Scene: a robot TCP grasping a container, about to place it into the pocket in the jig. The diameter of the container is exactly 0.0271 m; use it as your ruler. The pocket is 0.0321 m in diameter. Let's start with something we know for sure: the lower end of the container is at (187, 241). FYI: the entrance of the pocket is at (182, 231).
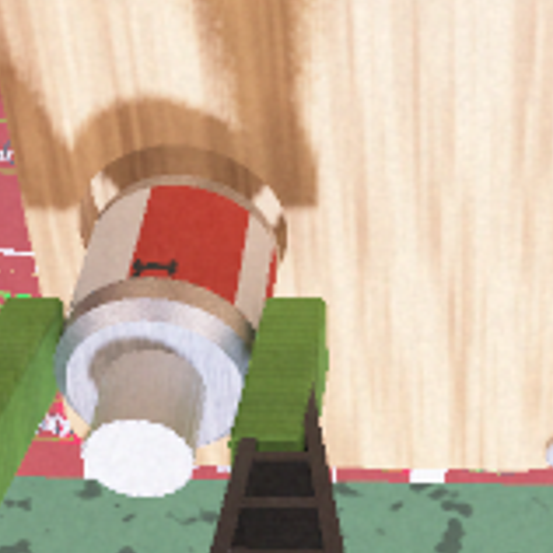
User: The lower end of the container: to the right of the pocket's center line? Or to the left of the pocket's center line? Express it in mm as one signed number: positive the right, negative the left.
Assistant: 1.0

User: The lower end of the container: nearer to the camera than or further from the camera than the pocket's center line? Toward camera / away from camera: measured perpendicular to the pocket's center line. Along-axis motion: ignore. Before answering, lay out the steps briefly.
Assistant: Leading end at (187, 241), pocket at (182, 231)
Gap along the axis ≈ 7.5 mm
Pushed straight in, it lands at (194, 209)
Its miss has a component of 23.1 px nearer to the camera
Scale that way ≈ 5.14 px/mm
Offset = 23.1 / 5.14 = 4.5 mm
Final answer: Nearer
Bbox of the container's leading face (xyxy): [109, 178, 265, 300]
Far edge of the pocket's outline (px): (165, 307)
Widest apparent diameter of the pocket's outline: 210 px
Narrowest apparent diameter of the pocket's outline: 162 px
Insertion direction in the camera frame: [0.06, -0.54, 0.84]
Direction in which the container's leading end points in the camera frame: [0.06, -0.54, 0.84]
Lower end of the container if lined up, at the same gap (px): (175, 262)
